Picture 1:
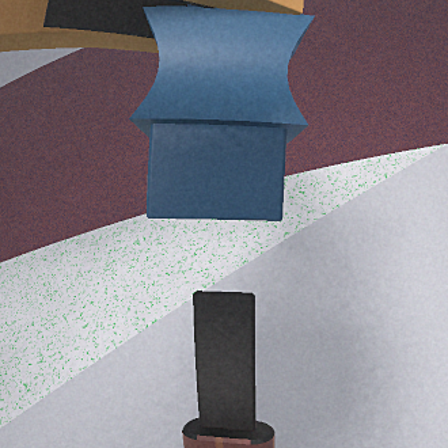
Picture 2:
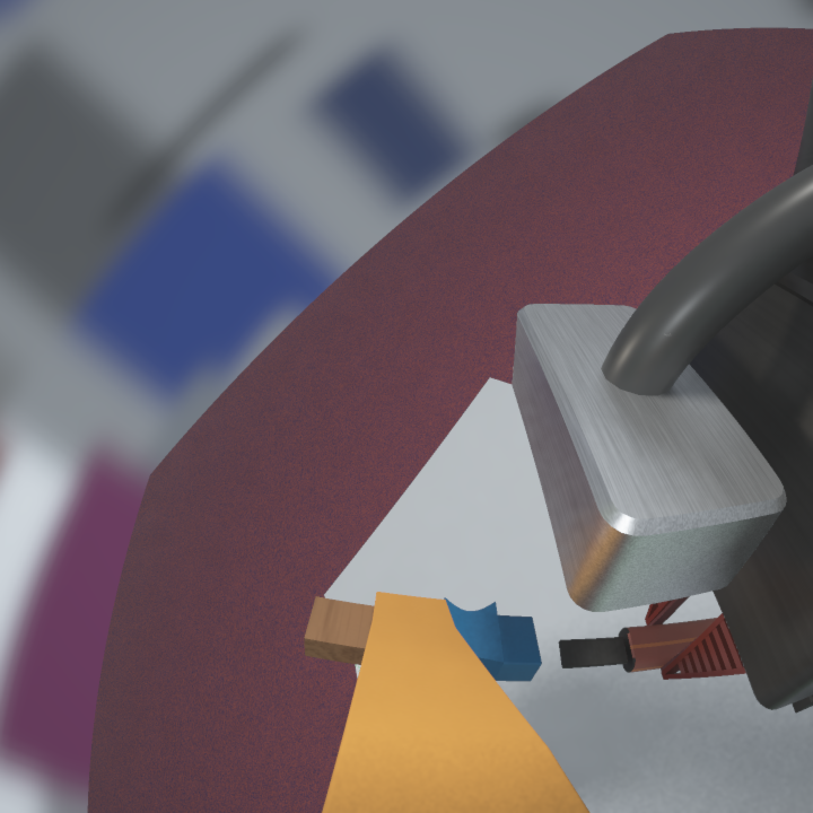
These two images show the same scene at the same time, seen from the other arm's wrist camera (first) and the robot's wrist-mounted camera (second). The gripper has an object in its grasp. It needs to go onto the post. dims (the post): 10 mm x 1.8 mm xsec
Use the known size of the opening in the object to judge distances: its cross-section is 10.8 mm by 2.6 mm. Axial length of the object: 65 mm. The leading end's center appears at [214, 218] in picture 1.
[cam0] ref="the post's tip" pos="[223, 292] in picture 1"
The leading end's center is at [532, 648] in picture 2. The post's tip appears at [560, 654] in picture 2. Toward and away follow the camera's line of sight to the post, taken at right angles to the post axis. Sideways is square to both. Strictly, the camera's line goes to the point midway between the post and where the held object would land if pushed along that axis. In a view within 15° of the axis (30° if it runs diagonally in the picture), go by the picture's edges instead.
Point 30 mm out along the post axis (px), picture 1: [227, 102]
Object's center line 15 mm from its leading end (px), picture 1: [220, 114]
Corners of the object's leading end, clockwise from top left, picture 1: [145, 218], [156, 216], [273, 219], [283, 221]
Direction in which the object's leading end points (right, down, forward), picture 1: [-0.05, 0.98, 0.18]
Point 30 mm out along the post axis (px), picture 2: [468, 654]
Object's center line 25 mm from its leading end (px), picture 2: [450, 644]
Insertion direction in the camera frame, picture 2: [0.99, 0.12, 0.02]
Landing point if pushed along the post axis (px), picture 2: [567, 647]
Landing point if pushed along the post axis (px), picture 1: [214, 298]
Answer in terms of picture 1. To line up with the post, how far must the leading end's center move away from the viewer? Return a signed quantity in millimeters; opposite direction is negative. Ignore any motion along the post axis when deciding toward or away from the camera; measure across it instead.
5.3
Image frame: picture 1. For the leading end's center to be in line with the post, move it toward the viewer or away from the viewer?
Away
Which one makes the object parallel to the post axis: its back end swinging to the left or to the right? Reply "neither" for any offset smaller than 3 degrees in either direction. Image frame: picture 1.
neither
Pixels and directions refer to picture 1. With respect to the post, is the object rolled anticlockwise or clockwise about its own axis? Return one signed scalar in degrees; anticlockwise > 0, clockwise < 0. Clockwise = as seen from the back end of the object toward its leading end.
14
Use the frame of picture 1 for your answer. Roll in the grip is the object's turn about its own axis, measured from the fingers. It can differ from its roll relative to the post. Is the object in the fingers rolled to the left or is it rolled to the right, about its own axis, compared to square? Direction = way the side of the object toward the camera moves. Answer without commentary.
Left
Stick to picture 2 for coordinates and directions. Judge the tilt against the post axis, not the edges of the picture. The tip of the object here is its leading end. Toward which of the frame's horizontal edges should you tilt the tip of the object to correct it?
Toward the top edge
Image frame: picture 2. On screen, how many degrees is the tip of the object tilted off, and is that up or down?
2°, down
